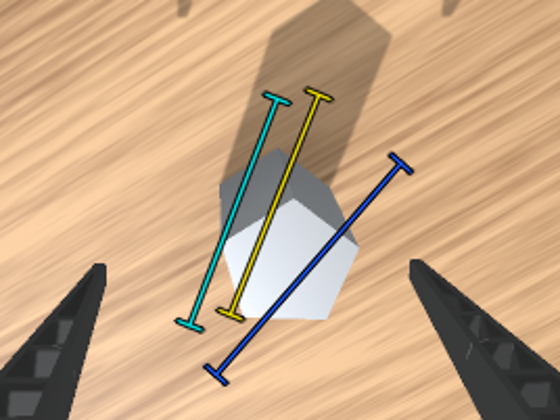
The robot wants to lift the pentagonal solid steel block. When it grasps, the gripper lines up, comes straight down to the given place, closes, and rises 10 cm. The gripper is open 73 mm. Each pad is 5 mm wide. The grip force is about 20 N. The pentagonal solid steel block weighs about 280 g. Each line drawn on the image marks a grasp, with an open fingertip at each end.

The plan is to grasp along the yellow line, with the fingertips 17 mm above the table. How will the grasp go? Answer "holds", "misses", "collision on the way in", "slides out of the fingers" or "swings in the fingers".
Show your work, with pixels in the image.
Open fingertips: [230, 314] and [318, 94]
Way in: clear.
The fingers overlap it by 28 mm from their tips.
Width at the pads: 34 mm
Once gripped, the pads press on it head-on.
Weight: about 280 g
Center of mass: [280, 231], 3 mm horizontally from the middle of where it's gripped
The pads can hold that.
Answer: holds
